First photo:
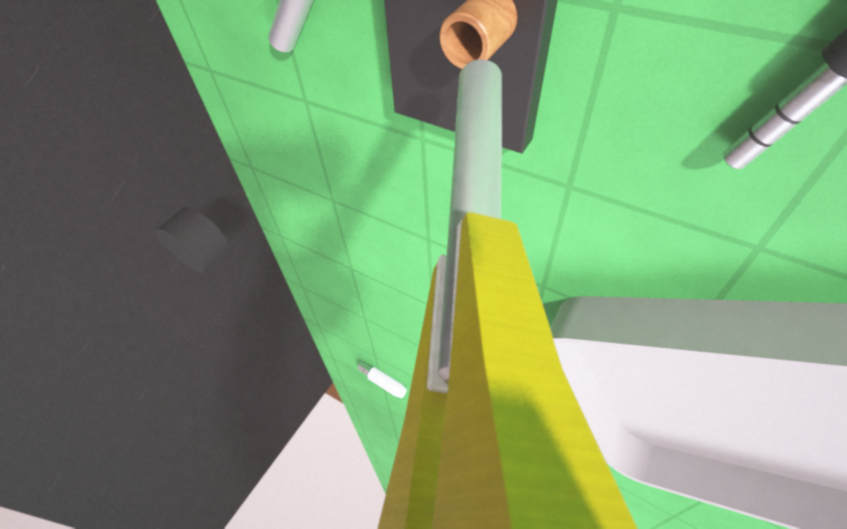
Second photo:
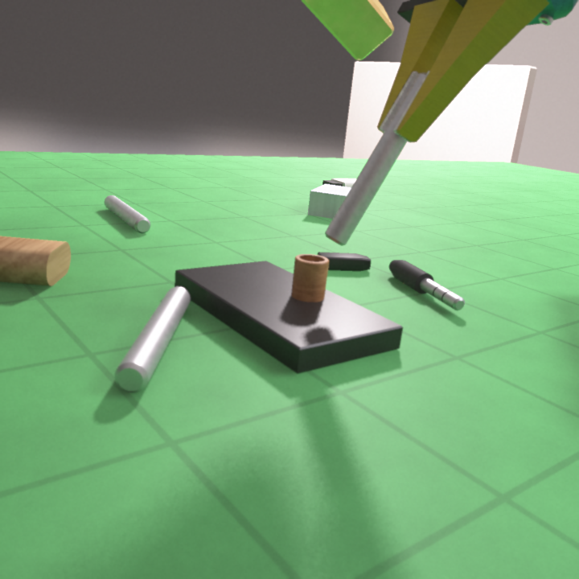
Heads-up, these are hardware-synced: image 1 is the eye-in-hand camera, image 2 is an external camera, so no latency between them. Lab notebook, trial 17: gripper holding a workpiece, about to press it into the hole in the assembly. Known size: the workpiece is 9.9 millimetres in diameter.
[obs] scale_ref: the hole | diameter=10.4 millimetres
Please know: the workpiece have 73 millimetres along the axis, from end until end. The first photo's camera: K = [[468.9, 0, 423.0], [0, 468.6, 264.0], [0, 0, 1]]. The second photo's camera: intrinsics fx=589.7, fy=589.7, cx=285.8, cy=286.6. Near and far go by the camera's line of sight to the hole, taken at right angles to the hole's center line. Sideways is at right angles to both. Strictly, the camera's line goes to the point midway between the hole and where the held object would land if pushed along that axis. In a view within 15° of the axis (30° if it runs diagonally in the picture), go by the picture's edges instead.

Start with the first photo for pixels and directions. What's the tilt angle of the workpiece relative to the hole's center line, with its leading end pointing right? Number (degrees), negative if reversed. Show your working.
Leading end at (480, 74)
30 mm back along its center line: (476, 171)
If it were straight, that would be at (414, 145)
The difference has a component of 61.5 px right
At about 4.96 px/mm, that's 61.5 / 4.96 = 12.4 mm
Its rear end leans asin(12.4 / 30) = 24° that way, so its leading end points left
Final answer: -24
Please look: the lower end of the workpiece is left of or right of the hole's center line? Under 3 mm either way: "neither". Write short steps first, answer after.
Leading end at (480, 74), hole at (463, 43)
Gap along the axis ≈ 7.1 mm
Pushed straight in, it lands at (493, 60)
Its miss has a component of 33.7 px right
Scale that way ≈ 4.23 px/mm
Offset = 33.7 / 4.23 = 8.0 mm
Final answer: Right
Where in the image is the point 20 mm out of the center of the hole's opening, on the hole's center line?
(421, 83)
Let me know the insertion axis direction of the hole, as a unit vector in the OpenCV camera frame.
[0.51, -0.69, 0.52]
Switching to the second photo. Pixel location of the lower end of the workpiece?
(333, 241)
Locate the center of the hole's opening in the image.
(312, 258)
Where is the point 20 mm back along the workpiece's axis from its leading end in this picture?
(359, 198)
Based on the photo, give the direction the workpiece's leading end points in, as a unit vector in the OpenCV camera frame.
[-0.50, 0.85, 0.13]
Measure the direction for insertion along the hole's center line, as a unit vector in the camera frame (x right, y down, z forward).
[-0.09, 0.95, 0.31]
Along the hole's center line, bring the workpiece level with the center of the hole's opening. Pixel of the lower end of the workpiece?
(331, 258)
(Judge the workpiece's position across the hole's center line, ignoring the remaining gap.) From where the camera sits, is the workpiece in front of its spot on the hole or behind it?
behind
